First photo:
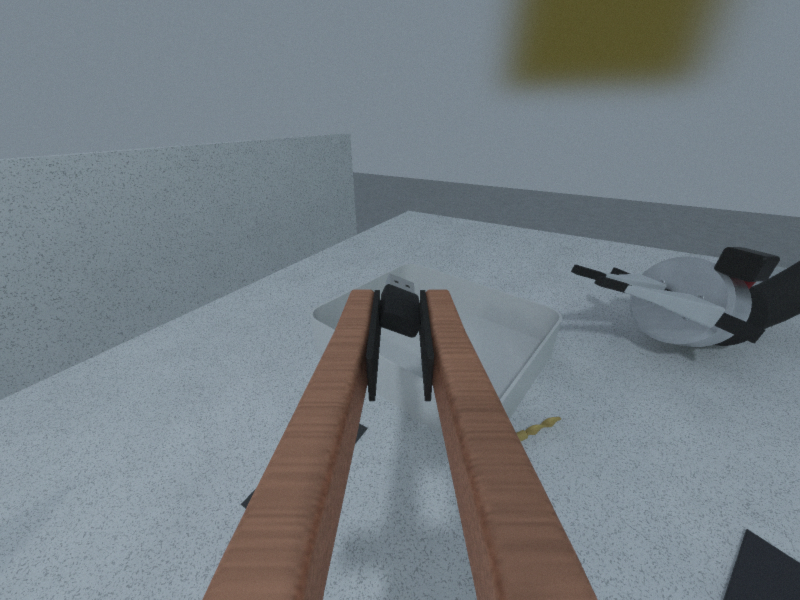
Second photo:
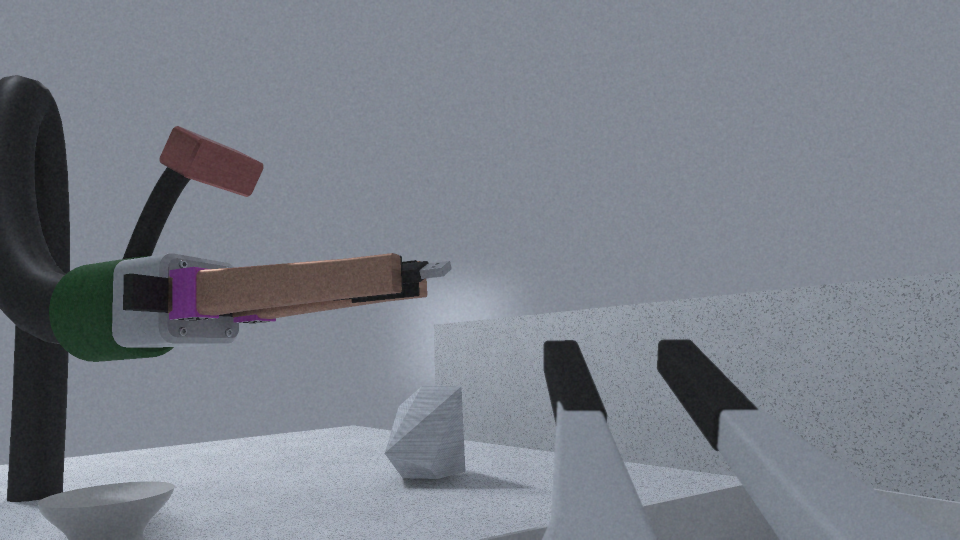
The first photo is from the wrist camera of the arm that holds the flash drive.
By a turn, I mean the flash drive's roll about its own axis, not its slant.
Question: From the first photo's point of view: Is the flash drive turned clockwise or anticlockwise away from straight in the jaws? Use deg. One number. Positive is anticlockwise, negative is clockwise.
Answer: -24
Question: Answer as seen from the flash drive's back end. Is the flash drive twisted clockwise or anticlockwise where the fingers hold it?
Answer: clockwise
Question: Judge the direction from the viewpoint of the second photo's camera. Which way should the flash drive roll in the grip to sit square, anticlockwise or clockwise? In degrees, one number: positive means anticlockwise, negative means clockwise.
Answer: -24
